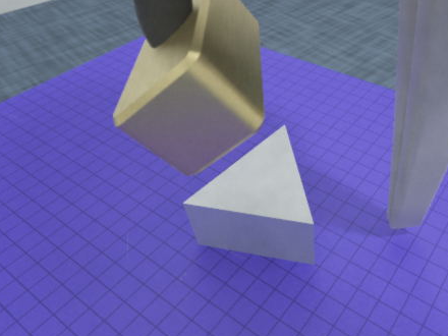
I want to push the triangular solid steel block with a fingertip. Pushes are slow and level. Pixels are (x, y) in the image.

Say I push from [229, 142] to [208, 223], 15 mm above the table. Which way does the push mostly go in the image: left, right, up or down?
down

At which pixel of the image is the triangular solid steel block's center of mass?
[264, 201]

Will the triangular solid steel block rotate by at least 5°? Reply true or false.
true
